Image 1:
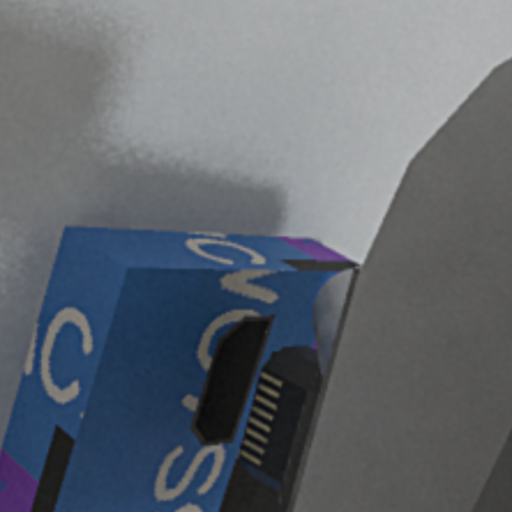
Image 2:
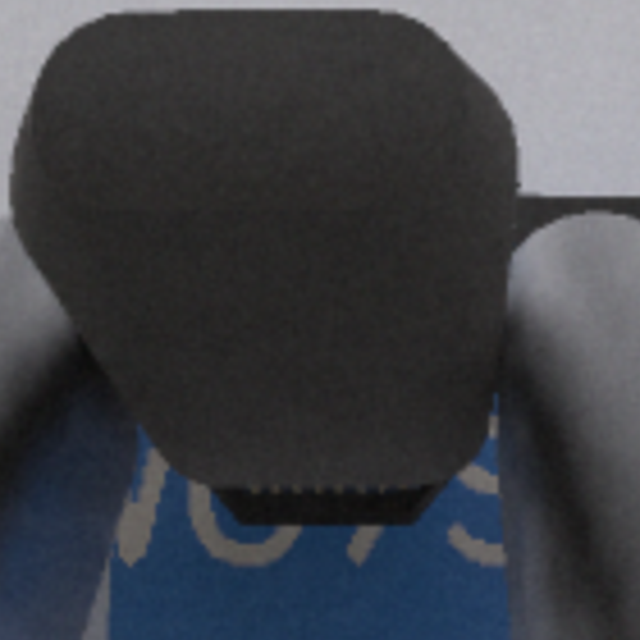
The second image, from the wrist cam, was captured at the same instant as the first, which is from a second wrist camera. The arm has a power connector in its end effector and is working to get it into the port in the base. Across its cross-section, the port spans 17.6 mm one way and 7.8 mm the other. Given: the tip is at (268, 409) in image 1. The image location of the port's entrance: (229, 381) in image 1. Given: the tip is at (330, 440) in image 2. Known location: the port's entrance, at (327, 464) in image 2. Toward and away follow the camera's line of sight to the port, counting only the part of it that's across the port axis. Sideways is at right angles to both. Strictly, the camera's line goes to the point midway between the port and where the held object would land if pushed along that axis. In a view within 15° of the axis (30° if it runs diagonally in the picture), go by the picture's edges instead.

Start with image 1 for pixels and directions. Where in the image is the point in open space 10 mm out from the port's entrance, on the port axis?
(281, 417)
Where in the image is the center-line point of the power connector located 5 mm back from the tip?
(297, 425)
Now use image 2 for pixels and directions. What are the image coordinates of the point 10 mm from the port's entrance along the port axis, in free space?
(331, 431)
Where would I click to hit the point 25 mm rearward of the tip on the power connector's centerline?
(301, 321)
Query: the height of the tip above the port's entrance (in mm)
7.7
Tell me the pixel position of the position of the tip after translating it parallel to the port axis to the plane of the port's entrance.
(328, 465)
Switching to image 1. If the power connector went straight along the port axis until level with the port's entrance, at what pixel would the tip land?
(229, 381)
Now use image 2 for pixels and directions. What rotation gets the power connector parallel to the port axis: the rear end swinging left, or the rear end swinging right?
Right
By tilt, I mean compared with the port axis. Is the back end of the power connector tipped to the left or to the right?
left
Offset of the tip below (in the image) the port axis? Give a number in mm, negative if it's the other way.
0.1
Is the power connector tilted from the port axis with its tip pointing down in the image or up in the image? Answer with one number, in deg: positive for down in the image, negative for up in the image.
0.9
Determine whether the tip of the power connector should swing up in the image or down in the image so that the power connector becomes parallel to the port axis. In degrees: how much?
0.9 degrees up
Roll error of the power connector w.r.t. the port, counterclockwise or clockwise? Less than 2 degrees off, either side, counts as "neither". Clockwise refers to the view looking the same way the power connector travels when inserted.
neither
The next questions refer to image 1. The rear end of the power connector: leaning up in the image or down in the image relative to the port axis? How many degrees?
5.0 degrees up
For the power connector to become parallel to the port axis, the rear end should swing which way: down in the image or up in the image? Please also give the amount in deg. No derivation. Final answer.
5.0 degrees down
